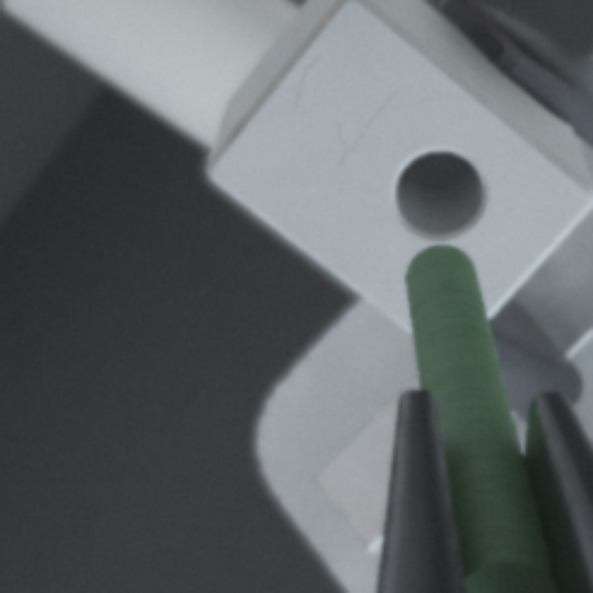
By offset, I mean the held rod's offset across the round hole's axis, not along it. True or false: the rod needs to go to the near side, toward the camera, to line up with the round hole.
True

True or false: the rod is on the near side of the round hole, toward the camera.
False

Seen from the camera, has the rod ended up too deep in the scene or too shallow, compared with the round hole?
Too deep

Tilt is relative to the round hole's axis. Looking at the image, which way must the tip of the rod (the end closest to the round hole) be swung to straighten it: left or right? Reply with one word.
right

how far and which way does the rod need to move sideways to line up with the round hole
0.7 mm right

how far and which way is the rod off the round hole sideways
0.7 mm left
